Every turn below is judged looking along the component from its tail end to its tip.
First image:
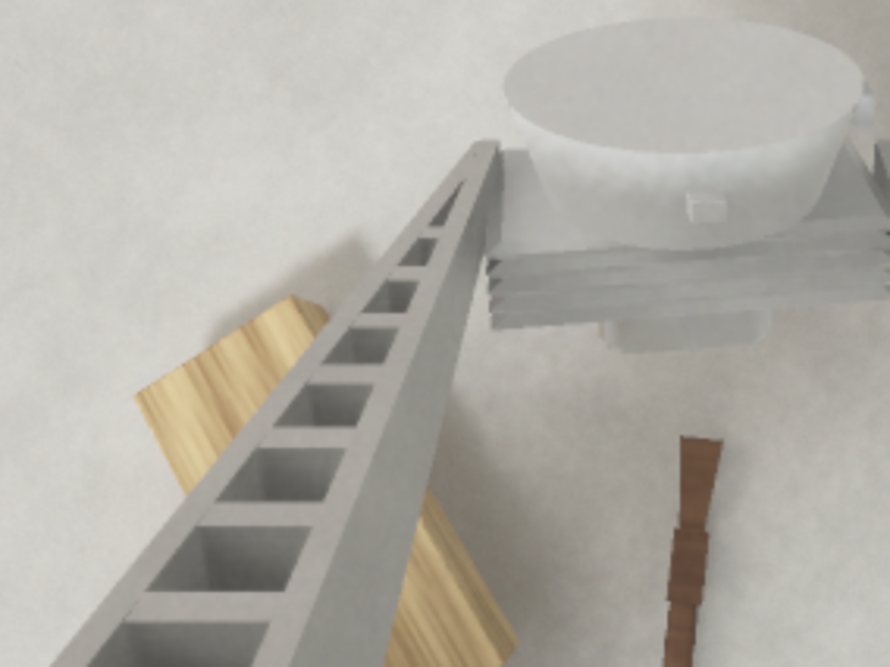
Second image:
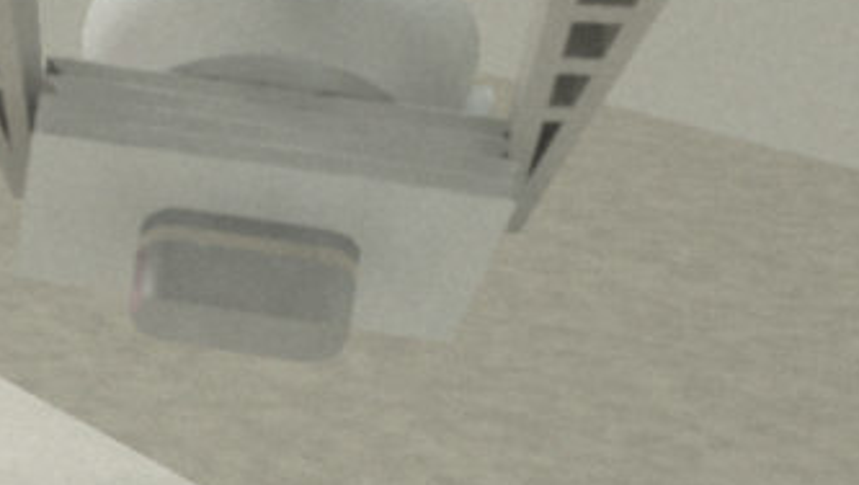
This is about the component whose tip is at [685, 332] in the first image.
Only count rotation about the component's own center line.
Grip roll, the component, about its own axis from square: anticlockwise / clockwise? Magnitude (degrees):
anticlockwise, 8 degrees
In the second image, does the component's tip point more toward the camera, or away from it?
toward
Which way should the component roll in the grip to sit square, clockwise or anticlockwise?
clockwise
